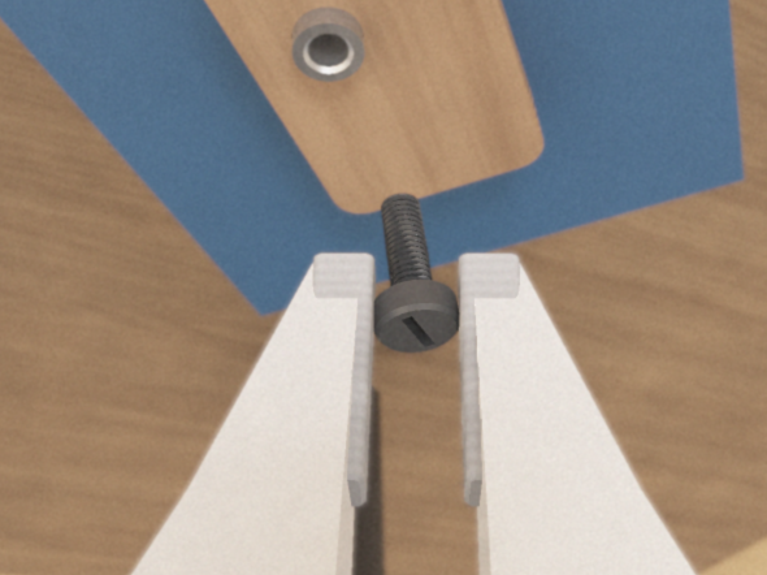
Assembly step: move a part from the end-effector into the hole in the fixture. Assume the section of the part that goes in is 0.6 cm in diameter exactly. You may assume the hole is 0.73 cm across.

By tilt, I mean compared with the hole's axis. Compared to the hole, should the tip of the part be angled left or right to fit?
Right.
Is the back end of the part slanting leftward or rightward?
It slants rightward.
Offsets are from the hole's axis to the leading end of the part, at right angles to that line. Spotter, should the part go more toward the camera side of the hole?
No
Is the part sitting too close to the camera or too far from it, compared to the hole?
Too close
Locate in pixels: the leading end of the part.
(400, 205)
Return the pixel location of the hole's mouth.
(328, 53)
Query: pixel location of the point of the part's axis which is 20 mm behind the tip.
(416, 319)
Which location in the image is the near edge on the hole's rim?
(326, 36)
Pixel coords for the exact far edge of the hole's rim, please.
(329, 69)
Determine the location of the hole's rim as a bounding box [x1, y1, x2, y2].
[307, 36, 349, 70]
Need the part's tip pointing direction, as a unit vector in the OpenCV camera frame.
[-0.13, -0.76, 0.64]
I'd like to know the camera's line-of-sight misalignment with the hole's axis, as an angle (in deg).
37°
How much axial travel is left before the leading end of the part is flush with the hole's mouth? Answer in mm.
37.6 mm
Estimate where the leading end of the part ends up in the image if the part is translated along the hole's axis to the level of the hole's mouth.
(385, 48)
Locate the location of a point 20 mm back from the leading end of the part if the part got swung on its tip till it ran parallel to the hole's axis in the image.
(410, 317)
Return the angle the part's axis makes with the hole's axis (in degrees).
3°
